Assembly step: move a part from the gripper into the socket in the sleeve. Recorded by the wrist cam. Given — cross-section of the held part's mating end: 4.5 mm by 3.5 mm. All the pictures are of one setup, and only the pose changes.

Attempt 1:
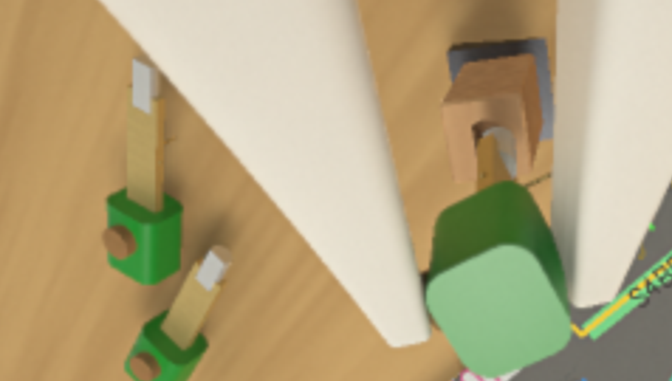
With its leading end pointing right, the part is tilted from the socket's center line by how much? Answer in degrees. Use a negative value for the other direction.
-7.0

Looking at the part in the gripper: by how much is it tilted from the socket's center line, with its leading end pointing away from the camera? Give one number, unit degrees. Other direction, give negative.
-0.7

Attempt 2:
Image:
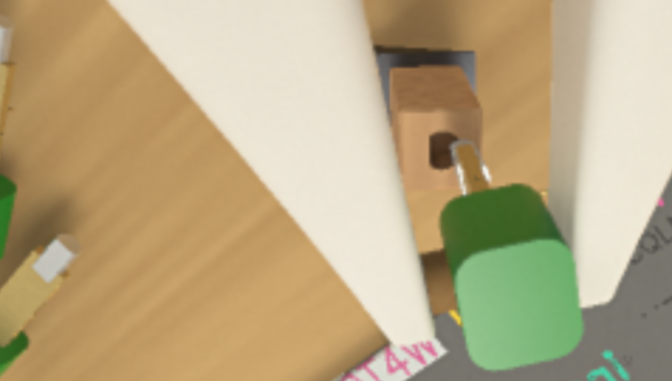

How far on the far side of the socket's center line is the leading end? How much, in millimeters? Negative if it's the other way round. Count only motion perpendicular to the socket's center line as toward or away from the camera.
1

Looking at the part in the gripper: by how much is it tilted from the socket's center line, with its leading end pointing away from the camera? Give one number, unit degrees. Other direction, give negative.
0.5

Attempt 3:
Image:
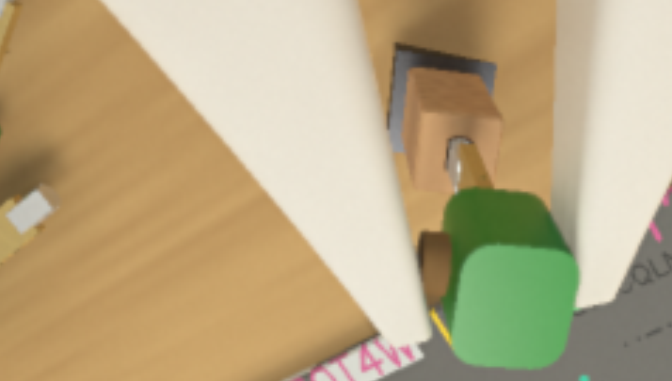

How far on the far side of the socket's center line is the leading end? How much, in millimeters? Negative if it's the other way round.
0

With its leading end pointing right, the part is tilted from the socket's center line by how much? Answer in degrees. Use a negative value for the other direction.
0.0

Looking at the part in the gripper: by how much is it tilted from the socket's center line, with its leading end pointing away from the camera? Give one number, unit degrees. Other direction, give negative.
0.0

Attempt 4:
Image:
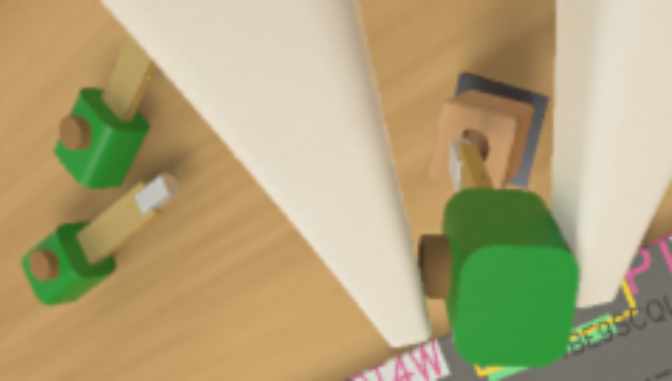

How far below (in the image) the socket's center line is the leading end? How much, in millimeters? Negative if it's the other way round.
0

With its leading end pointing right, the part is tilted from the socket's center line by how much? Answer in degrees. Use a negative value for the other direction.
-16.6

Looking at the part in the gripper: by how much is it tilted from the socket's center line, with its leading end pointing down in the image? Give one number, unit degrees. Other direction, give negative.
-11.2

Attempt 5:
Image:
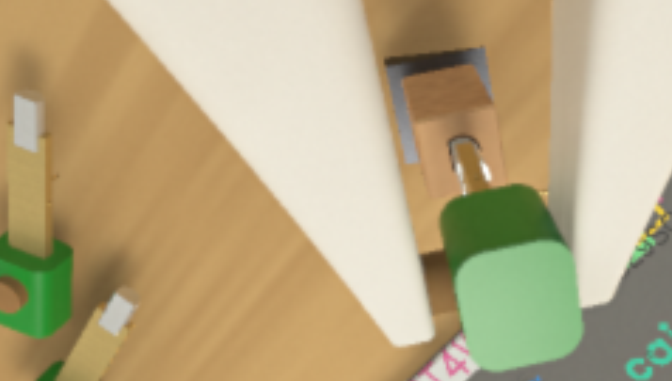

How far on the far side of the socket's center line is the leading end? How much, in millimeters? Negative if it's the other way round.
0

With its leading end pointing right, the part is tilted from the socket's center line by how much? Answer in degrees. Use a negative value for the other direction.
0.0

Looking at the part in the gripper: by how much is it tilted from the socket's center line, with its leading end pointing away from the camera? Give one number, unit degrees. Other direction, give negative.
0.0

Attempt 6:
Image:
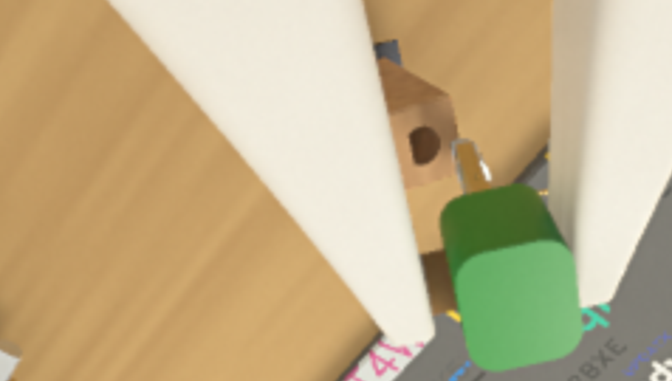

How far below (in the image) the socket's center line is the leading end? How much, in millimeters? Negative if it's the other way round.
1

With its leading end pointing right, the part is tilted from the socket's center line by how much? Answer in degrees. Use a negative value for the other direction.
18.9

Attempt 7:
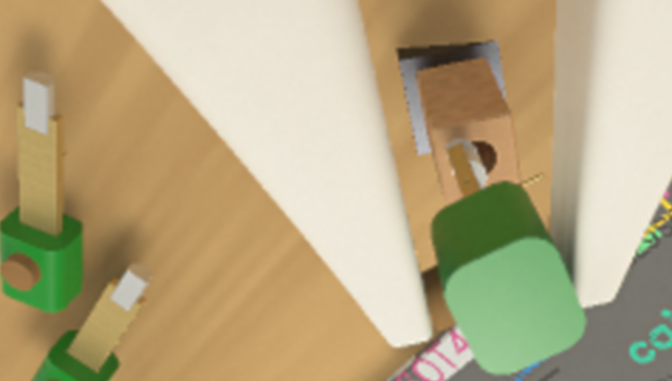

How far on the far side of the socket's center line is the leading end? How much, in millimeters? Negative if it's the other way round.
-2

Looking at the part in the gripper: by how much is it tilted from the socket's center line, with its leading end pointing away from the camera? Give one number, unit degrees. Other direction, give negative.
5.2

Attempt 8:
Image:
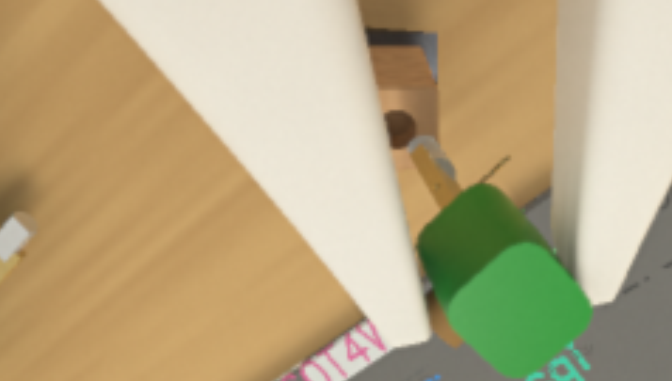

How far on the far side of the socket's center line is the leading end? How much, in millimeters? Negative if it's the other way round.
3

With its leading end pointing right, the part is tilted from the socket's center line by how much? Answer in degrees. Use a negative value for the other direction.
-6.3

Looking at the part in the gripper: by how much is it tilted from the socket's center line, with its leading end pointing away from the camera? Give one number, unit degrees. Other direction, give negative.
-2.9
